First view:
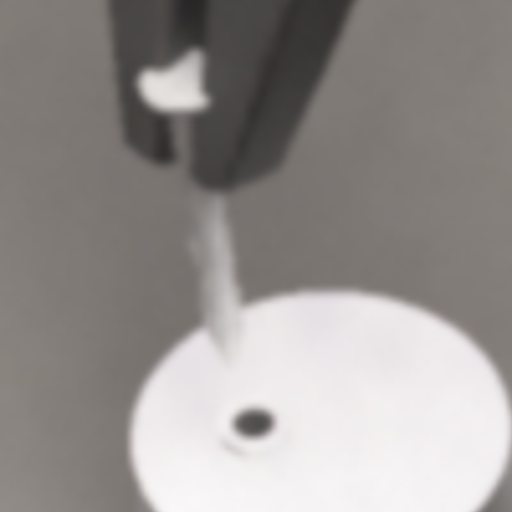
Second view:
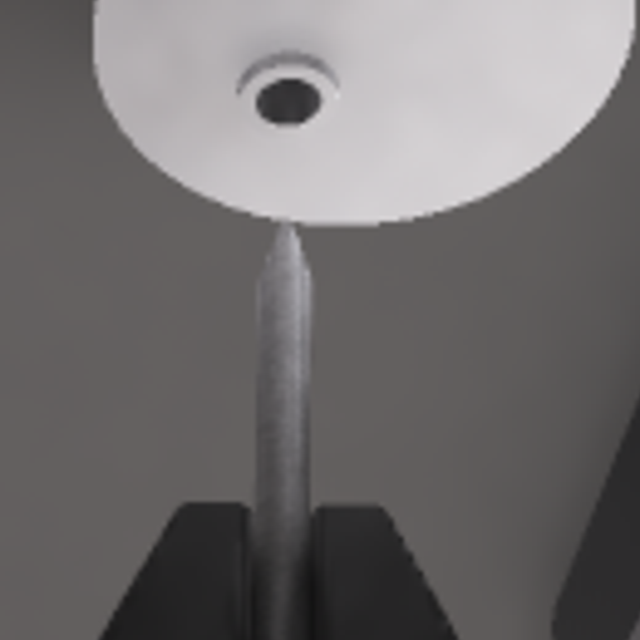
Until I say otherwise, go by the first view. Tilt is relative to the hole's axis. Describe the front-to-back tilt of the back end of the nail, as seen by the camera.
Leaning away from the camera
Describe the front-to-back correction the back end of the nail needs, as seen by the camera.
Leaning toward the camera
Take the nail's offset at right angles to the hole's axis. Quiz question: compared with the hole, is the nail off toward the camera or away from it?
Toward it
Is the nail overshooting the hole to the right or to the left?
left
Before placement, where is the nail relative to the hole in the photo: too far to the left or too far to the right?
It's too far to the left.
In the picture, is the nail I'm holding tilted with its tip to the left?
No
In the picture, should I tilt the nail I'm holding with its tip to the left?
Yes
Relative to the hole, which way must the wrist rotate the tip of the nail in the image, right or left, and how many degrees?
Left, 3 degrees
